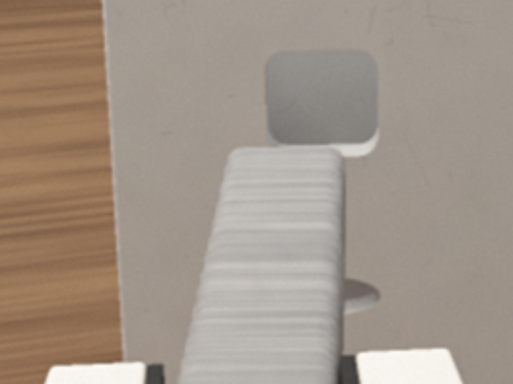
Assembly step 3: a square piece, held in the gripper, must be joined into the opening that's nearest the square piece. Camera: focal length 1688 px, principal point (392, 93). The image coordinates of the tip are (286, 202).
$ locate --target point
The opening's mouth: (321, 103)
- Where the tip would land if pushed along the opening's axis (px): (299, 96)
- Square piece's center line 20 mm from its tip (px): (278, 271)
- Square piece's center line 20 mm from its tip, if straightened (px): (278, 271)
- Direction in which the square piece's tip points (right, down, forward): [-0.02, -0.31, 0.95]

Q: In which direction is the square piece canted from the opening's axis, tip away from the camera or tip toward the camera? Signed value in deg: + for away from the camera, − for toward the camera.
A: 0
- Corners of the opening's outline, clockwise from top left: (264, 50), (377, 49), (378, 155), (267, 156)

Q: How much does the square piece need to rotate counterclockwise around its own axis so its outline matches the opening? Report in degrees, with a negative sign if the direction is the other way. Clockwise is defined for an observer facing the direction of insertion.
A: 0
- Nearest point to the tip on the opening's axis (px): (313, 210)
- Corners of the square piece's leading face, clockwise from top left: (226, 147), (345, 146), (346, 256), (230, 257)

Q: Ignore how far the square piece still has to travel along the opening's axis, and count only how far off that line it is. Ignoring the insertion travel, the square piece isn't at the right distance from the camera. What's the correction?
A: Move it farther from the camera.

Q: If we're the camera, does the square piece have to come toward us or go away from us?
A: away from us
